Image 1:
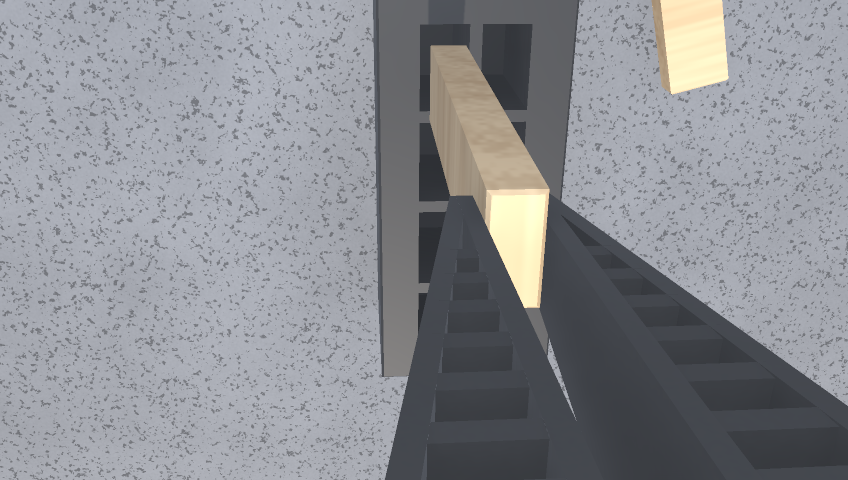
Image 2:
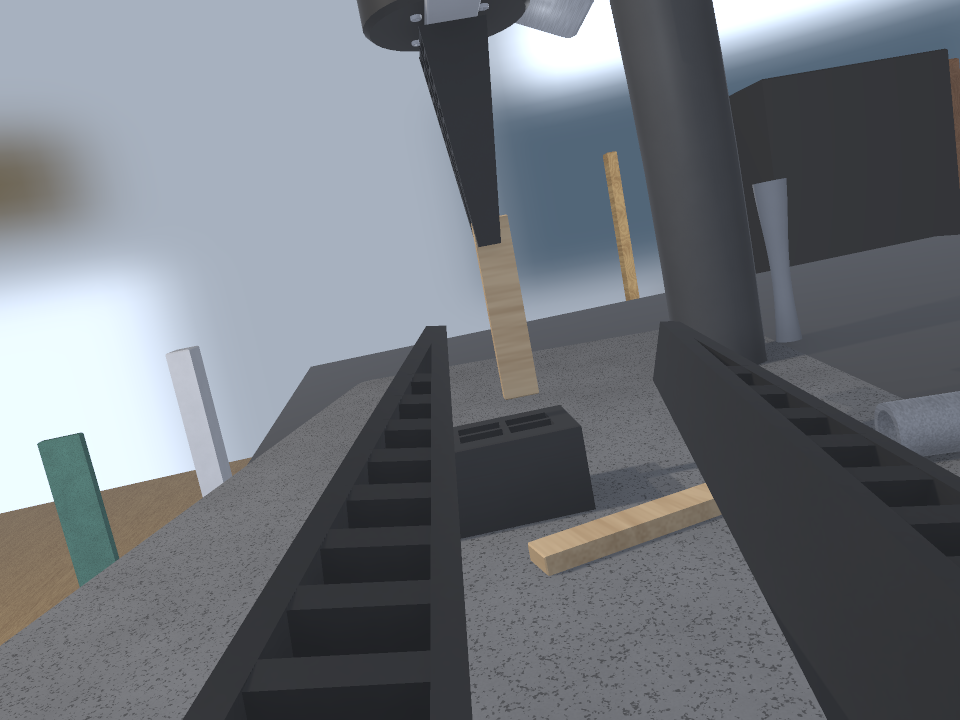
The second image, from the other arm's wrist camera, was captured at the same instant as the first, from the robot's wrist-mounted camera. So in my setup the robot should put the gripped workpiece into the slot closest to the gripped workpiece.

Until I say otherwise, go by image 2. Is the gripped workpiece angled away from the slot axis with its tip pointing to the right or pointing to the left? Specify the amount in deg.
0 deg

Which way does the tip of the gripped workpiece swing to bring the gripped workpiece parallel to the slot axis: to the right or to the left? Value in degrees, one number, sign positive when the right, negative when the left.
0

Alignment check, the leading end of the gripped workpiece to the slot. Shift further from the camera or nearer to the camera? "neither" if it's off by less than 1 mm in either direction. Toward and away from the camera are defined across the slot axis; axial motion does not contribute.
neither

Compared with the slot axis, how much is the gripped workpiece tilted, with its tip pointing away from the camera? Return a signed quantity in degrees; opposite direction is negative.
0

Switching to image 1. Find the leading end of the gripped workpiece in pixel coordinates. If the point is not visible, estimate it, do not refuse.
(447, 83)

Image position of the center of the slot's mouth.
(444, 68)

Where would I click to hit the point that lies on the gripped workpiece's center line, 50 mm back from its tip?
(476, 156)

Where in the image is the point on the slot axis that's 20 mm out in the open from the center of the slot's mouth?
(453, 90)

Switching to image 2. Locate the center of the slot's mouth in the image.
(526, 419)

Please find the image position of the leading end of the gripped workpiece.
(521, 395)

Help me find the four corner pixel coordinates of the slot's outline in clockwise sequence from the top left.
(504, 420), (545, 412), (549, 417), (507, 426)

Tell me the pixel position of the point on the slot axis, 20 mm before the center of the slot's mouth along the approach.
(519, 379)

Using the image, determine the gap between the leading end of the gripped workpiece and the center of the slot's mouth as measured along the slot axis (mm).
12.0 mm

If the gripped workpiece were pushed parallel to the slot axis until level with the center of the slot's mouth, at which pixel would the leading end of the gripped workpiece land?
(525, 419)

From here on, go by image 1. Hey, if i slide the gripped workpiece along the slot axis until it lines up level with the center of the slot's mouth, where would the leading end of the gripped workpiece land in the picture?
(442, 70)

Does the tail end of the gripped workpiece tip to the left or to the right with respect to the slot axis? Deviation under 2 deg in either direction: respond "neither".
neither

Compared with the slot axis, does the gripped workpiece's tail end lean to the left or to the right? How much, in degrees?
0 deg
